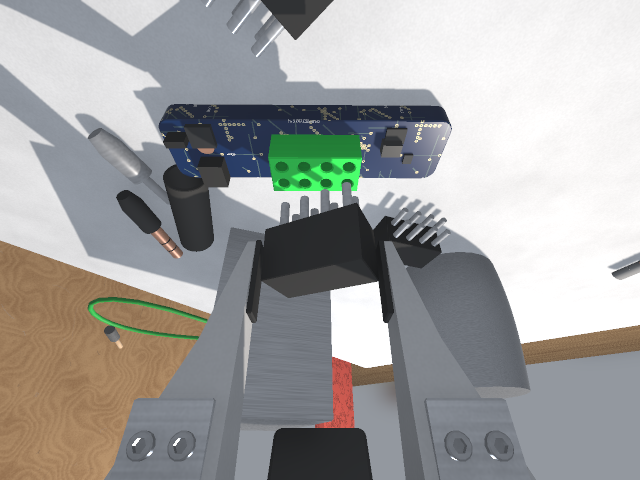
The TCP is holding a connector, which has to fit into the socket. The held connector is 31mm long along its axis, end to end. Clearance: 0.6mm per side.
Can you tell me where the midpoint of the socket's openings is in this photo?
(315, 175)
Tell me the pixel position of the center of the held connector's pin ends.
(319, 201)
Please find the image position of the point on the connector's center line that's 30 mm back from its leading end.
(320, 276)
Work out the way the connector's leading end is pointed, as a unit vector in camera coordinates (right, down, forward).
[-0.01, -0.85, 0.53]
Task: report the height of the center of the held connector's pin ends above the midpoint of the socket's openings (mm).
8.4 mm
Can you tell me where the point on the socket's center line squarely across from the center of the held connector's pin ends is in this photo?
(315, 192)
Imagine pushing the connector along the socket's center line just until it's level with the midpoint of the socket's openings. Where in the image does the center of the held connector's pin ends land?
(319, 185)
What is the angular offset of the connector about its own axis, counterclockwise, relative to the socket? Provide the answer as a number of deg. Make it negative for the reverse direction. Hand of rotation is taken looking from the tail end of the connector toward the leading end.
25.9
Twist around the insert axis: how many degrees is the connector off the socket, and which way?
25.9°, counterclockwise
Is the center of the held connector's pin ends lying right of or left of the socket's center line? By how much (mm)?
right, 1.6 mm
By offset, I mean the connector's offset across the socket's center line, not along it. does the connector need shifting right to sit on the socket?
no
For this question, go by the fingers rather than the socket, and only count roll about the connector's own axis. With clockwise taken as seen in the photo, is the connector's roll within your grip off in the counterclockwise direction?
Yes
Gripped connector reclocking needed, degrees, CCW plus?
-25.5°
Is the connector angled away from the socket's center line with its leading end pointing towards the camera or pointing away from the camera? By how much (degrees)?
towards, 3.1°
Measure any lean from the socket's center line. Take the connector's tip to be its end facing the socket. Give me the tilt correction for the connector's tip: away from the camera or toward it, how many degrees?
Away from the camera, 3.1°
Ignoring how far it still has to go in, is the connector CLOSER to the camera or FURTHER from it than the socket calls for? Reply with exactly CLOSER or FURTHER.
FURTHER
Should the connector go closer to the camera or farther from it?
Closer
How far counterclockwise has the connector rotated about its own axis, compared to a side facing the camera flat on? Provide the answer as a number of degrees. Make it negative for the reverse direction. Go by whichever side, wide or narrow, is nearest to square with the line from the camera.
25.3
